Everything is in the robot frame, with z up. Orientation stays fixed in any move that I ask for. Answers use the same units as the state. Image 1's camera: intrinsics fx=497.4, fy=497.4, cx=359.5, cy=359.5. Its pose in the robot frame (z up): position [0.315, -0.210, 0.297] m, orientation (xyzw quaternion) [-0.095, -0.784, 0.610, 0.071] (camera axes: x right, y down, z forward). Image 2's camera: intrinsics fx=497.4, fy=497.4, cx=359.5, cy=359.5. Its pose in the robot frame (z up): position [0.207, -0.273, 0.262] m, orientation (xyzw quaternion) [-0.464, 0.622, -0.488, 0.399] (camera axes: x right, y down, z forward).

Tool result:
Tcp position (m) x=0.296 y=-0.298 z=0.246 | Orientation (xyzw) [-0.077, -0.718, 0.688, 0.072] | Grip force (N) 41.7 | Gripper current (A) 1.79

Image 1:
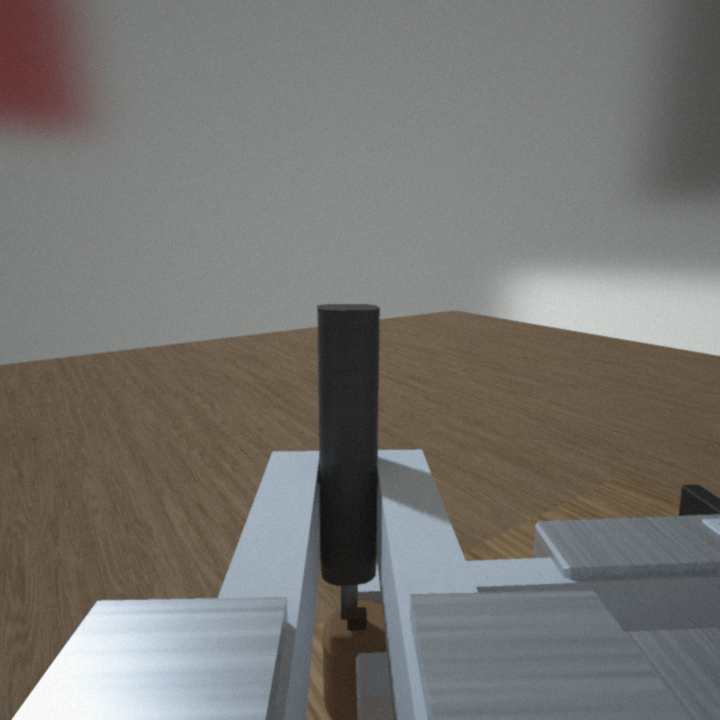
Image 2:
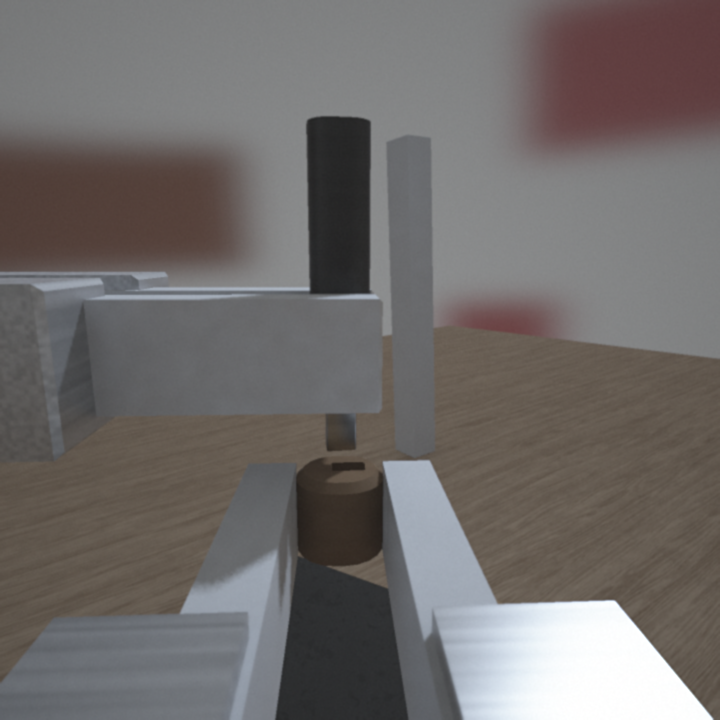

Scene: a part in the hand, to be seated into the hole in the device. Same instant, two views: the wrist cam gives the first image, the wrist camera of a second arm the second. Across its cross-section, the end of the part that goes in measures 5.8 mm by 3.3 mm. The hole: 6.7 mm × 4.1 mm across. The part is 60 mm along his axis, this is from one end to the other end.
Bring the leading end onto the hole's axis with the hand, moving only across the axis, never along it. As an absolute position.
x=0.294 y=-0.299 z=0.246

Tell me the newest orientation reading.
[-0.077, -0.718, 0.688, 0.072]

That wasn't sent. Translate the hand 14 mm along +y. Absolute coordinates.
x=0.296 y=-0.284 z=0.246
